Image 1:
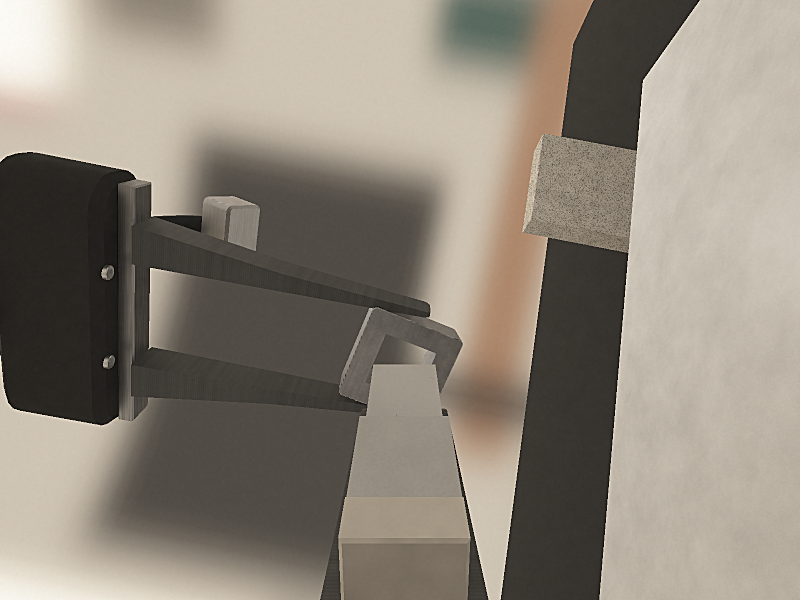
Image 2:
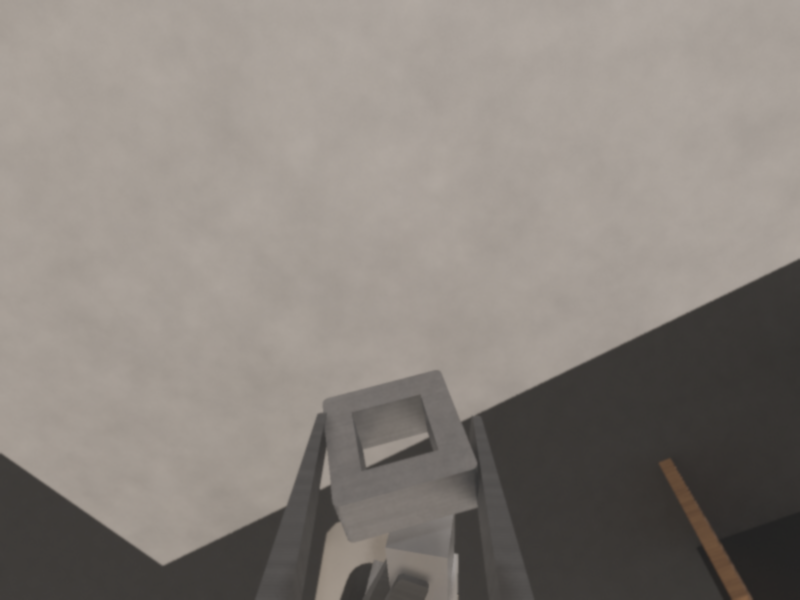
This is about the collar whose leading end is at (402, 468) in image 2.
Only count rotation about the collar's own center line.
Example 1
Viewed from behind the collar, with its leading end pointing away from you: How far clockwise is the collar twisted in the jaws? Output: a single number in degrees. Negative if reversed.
-12
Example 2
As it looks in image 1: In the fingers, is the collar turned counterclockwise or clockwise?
Clockwise
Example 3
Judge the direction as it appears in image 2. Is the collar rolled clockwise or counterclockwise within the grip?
Counterclockwise
